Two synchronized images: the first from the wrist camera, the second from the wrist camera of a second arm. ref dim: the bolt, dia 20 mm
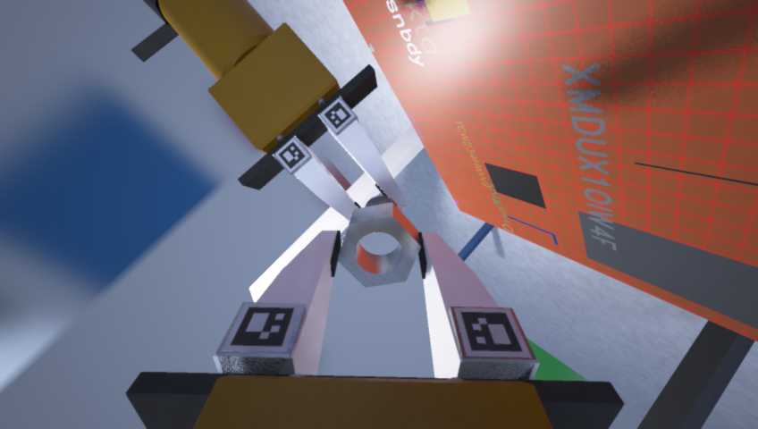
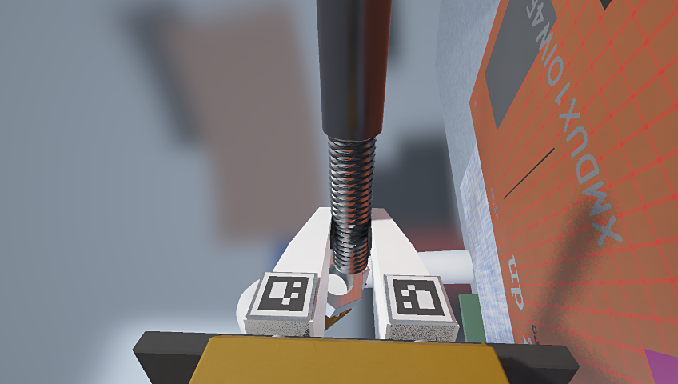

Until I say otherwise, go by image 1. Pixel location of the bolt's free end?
[381, 212]
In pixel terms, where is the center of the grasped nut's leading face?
[379, 236]
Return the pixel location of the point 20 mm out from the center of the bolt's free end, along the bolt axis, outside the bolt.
[381, 213]
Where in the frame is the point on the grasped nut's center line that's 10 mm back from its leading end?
[379, 246]
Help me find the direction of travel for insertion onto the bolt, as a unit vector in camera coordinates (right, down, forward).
[0.00, -0.02, 1.00]
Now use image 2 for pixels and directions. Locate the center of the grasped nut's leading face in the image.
[337, 278]
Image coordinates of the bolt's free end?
[350, 261]
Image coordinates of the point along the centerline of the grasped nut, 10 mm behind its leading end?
[334, 284]
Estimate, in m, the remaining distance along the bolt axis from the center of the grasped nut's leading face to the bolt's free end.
0.0246 m
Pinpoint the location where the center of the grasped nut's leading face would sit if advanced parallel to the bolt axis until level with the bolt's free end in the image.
[337, 251]
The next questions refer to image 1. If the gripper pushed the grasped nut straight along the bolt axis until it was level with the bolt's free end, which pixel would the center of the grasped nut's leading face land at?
[379, 231]
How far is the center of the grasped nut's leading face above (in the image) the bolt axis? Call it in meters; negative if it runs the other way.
-0.0108
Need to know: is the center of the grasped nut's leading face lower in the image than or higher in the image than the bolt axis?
Lower
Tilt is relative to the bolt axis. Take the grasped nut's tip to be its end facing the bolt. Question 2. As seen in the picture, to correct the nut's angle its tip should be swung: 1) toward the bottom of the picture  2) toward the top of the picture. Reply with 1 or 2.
1
